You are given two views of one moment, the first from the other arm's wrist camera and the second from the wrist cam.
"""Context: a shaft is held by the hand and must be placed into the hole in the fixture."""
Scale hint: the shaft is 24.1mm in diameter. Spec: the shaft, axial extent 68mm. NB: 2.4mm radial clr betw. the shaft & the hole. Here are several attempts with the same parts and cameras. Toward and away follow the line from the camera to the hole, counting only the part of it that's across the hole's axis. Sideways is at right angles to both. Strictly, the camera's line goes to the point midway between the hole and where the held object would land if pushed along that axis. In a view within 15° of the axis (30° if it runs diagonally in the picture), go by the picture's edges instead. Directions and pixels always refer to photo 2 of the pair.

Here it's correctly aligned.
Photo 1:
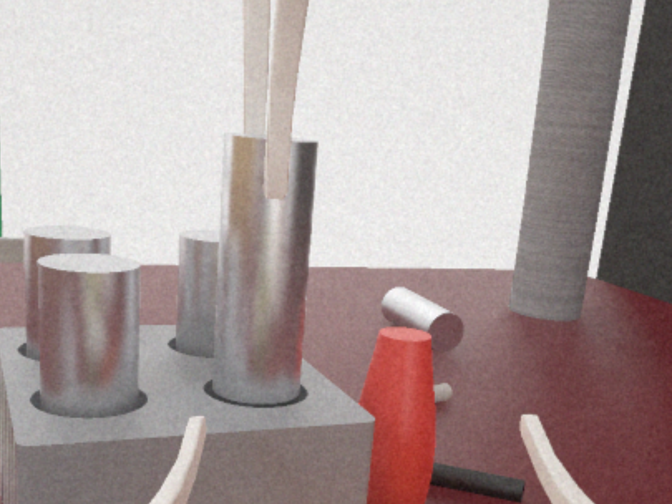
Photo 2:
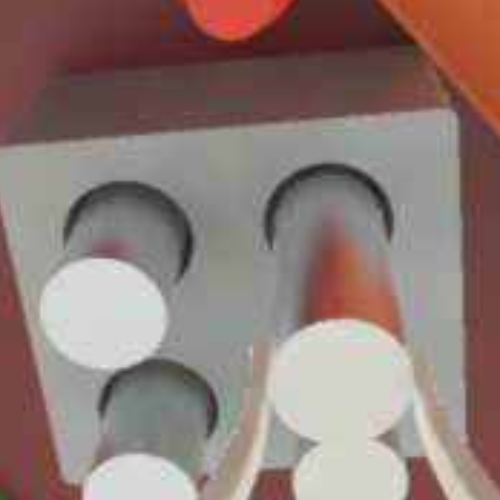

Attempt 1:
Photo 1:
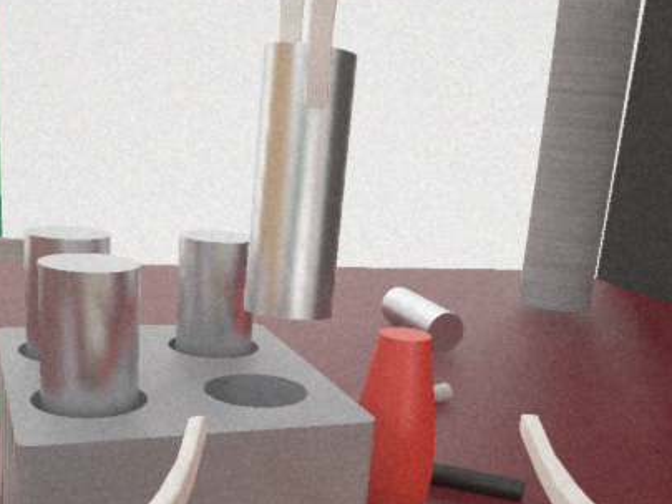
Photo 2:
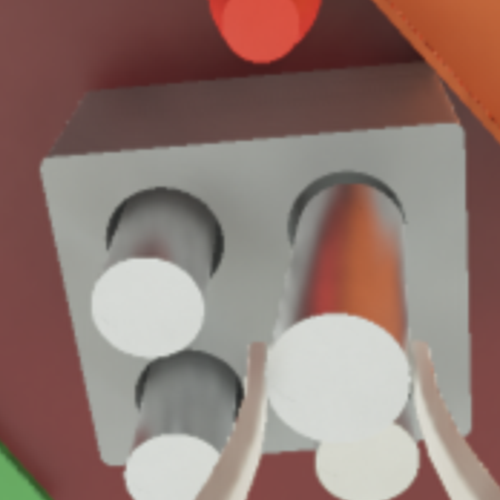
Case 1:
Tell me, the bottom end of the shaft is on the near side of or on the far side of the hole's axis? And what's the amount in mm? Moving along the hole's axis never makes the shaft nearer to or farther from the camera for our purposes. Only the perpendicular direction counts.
Near side, 7.5 mm
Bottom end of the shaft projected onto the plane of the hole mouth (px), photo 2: [346, 198]

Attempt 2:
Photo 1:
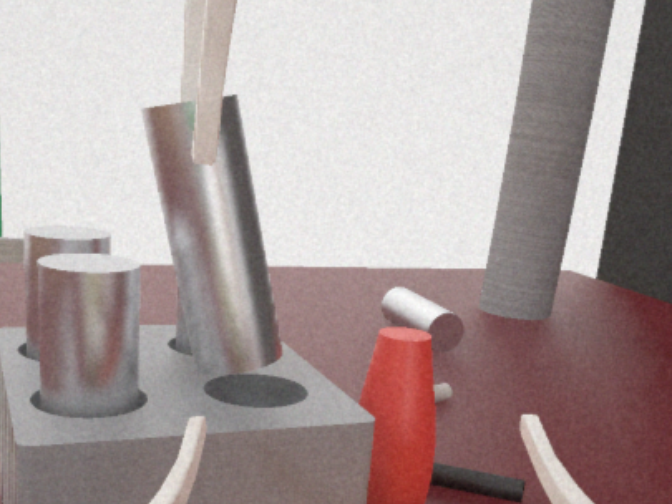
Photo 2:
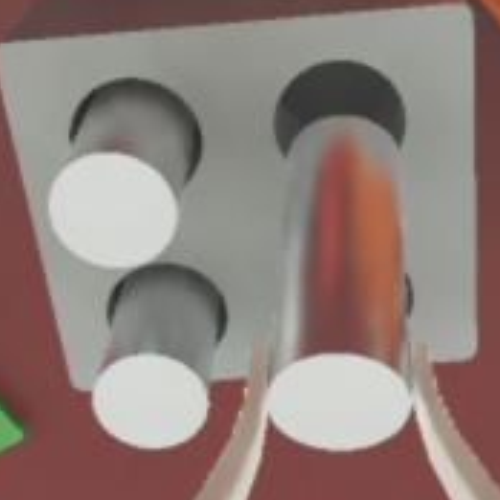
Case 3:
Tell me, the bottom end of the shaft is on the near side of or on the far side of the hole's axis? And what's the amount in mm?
Far side, 5.4 mm
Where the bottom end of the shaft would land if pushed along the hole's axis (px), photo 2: [342, 147]

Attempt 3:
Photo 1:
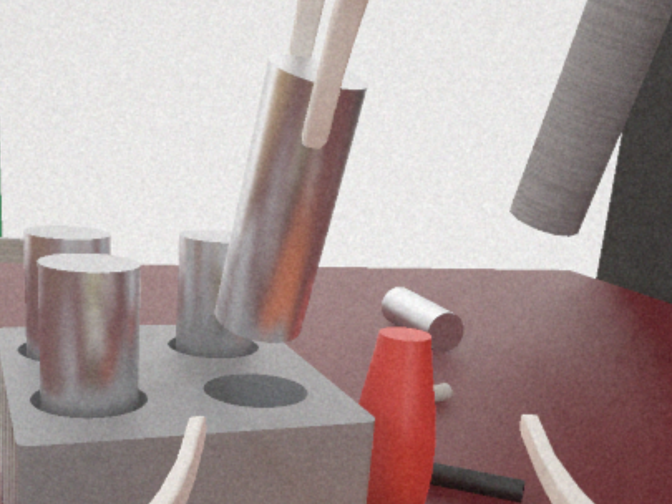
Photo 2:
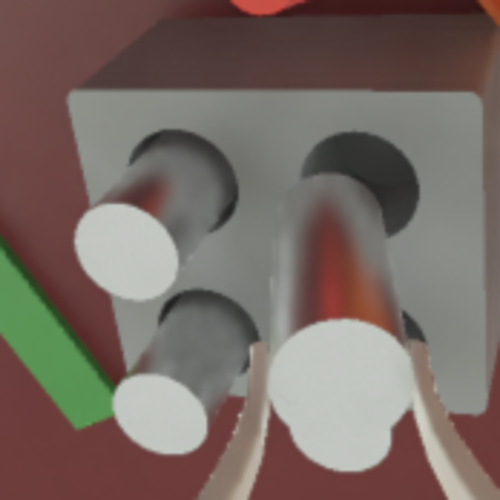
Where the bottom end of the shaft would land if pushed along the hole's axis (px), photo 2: [348, 187]

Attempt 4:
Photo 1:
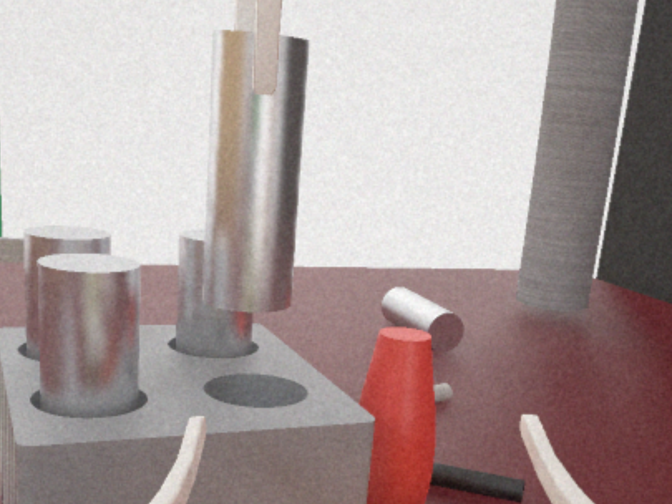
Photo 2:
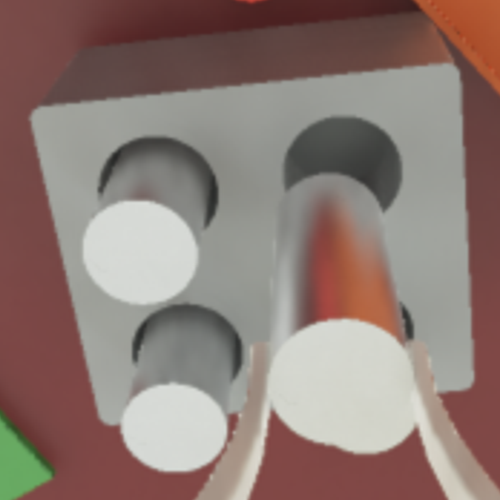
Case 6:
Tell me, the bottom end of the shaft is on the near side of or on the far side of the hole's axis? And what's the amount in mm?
Far side, 2.7 mm
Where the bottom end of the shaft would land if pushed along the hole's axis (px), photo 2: [325, 186]

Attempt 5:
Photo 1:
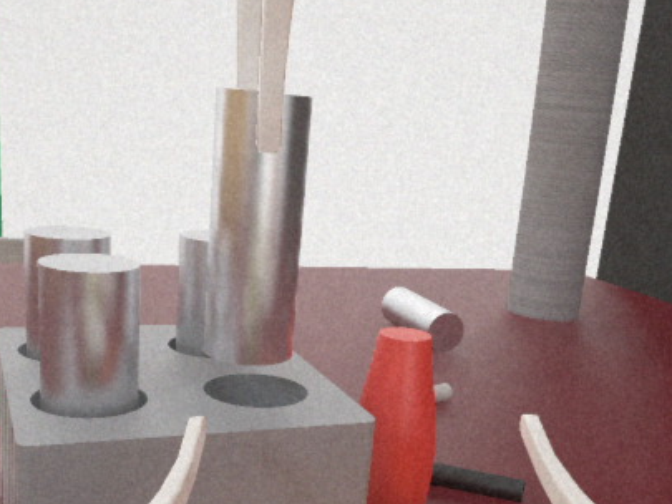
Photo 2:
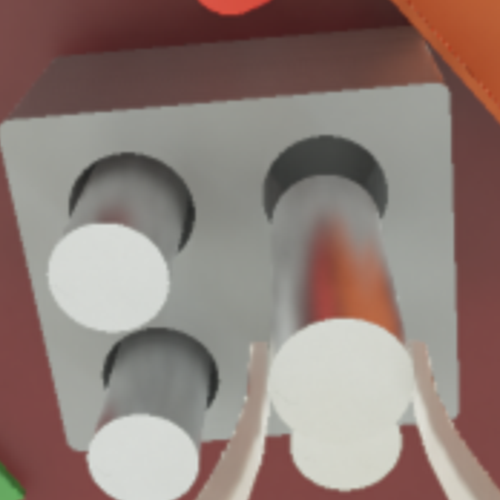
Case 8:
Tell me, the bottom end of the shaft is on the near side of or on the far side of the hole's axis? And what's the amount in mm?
Far side, 2.9 mm
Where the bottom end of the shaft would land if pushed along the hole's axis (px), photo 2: [324, 207]
